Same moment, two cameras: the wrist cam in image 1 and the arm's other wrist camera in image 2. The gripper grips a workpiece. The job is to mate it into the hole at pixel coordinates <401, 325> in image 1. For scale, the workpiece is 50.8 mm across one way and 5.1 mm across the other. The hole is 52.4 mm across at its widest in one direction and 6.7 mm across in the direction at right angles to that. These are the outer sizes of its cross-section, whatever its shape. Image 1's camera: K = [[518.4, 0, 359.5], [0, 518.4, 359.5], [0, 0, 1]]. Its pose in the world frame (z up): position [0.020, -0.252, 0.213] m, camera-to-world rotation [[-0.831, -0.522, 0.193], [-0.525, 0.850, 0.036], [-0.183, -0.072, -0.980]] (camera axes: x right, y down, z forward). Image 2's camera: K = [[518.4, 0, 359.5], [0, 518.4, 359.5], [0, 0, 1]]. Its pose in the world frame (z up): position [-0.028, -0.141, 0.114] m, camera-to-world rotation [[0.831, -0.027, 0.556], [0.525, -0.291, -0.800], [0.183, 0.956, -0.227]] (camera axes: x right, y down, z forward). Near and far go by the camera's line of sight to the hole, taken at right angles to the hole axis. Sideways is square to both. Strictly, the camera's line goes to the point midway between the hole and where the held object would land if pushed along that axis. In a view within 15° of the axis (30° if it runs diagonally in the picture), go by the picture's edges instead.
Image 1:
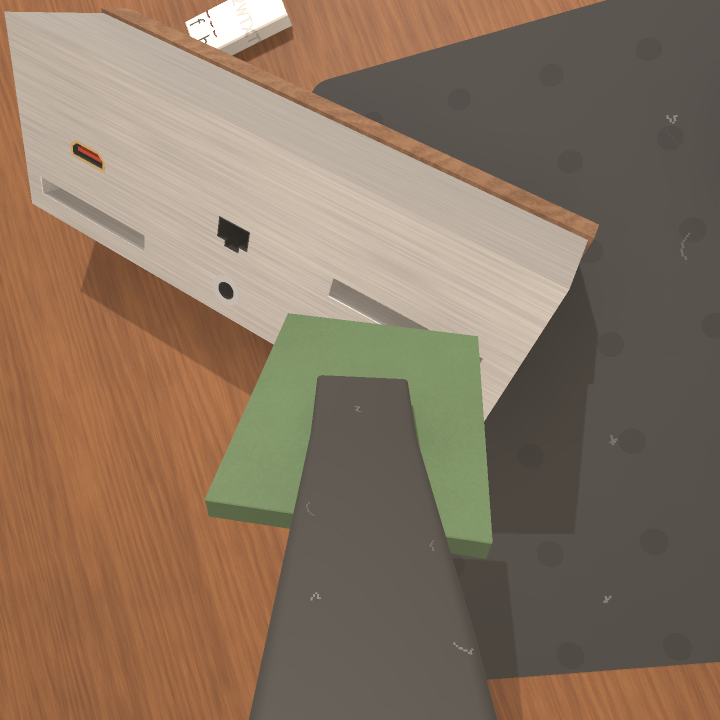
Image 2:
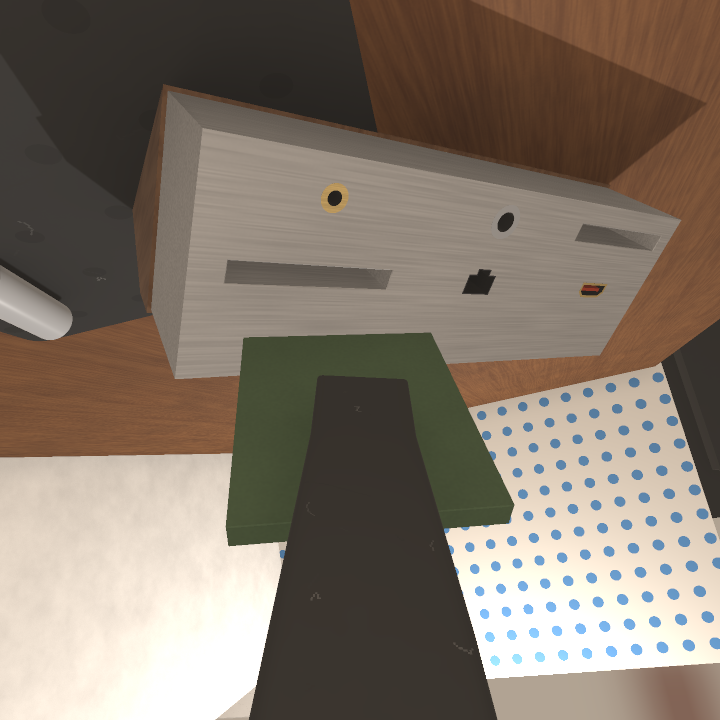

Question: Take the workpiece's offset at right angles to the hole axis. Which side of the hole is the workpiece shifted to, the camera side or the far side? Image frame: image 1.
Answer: The camera side, 8.8 mm.
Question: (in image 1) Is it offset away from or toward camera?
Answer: Toward
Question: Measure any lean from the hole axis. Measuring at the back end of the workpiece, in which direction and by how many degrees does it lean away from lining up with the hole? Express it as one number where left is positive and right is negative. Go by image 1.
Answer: -18°
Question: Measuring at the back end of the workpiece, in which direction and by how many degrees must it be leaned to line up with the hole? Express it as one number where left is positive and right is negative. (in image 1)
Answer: +18°
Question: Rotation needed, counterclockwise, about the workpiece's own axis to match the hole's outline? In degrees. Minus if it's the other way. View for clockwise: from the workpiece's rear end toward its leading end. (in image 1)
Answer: -13
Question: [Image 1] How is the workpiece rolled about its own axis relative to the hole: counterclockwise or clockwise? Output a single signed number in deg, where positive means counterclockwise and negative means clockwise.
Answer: +13
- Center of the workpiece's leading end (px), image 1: (381, 331)
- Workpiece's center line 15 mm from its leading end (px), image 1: (374, 366)
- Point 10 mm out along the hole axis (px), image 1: (388, 340)
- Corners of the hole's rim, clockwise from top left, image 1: (333, 278), (482, 359), (473, 375), (328, 295)
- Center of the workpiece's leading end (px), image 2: (339, 342)
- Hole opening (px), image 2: (315, 276)
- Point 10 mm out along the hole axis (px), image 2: (329, 293)
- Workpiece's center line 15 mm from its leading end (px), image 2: (345, 374)
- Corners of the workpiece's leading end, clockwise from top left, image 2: (243, 337), (430, 332), (428, 347), (244, 353)
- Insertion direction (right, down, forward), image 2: [-0.45, -0.57, 0.69]
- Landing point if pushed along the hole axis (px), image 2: (310, 305)
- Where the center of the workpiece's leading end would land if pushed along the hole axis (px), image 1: (410, 300)
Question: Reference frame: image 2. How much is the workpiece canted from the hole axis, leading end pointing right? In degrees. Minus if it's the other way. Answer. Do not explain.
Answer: +14
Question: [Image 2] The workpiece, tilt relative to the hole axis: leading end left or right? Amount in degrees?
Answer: Right, 14 degrees
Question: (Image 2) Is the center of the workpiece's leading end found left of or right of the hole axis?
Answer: Left
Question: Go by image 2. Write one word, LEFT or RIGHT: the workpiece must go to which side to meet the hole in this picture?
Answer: RIGHT
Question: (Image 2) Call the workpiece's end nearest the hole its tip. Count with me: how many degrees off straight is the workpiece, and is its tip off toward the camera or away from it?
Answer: 14 degrees, away from the camera.
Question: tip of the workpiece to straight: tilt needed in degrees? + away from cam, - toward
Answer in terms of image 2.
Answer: -14°
